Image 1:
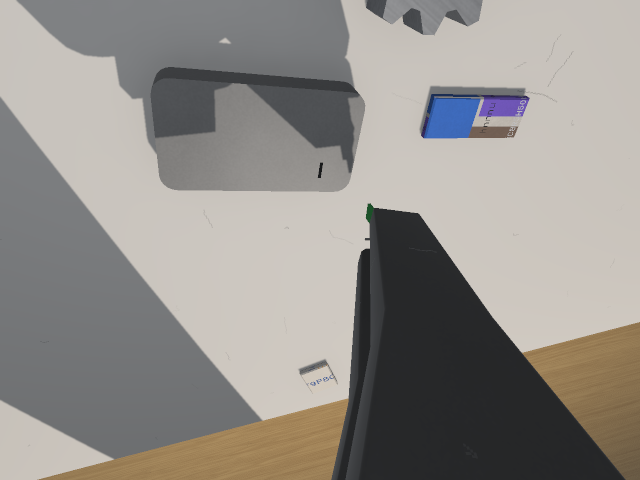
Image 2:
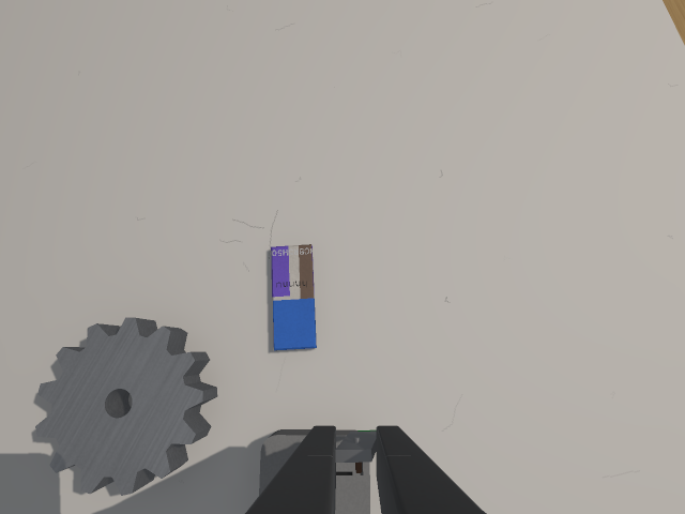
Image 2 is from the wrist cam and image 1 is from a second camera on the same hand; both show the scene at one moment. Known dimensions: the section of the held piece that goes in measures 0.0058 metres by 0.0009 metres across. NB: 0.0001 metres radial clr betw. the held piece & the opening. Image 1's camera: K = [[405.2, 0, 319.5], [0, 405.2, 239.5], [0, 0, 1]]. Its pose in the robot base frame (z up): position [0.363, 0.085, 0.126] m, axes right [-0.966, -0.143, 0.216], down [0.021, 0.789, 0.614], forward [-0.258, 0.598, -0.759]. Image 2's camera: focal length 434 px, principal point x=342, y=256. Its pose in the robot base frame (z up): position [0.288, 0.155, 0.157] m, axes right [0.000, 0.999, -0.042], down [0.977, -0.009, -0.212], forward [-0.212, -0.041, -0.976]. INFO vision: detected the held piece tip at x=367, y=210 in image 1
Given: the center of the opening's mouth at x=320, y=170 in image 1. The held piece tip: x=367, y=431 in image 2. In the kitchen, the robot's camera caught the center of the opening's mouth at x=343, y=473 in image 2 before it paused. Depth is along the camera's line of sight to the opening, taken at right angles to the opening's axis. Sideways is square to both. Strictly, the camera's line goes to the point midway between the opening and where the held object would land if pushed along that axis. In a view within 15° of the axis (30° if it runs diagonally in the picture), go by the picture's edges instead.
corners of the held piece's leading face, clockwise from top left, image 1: x=367, y=202, x=370, y=202, x=368, y=218, x=365, y=218
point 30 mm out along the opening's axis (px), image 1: x=343, y=220
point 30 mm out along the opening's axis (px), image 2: x=338, y=506
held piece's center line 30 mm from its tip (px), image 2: x=353, y=455
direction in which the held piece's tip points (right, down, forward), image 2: [0.17, 0.21, 0.96]
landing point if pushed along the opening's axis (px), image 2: x=367, y=424
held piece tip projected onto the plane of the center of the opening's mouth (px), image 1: x=356, y=190
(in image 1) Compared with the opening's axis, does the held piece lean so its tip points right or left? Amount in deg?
left, 4°
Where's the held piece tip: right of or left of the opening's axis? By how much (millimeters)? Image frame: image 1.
right, 8.3 mm
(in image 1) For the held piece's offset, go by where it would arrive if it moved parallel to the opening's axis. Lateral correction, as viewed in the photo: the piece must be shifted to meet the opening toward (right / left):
Left
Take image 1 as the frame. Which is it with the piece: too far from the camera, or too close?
Too far from the camera, 14.7 mm.
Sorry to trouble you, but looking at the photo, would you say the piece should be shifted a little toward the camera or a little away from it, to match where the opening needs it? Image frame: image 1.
toward
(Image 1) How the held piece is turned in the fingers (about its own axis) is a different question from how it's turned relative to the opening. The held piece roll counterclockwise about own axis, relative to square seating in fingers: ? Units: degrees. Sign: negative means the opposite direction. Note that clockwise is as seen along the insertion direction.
3
